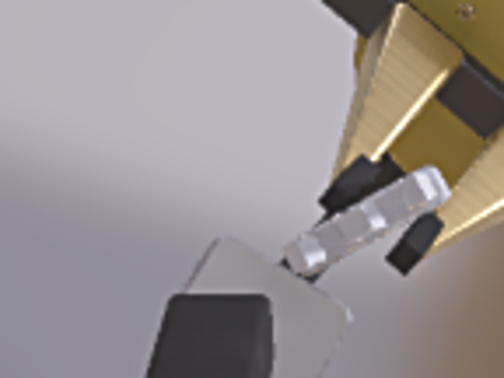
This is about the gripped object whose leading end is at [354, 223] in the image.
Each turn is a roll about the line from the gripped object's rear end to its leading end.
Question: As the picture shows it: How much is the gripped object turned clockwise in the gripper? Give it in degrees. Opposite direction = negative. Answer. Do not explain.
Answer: 21
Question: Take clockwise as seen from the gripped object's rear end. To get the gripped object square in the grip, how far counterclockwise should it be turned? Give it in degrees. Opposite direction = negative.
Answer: -21
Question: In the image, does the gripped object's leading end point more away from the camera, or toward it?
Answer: toward
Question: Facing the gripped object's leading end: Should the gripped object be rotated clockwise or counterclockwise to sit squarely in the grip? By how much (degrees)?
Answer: 21° counterclockwise
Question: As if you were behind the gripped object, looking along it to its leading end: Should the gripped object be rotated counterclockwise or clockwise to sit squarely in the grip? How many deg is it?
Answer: 21° clockwise
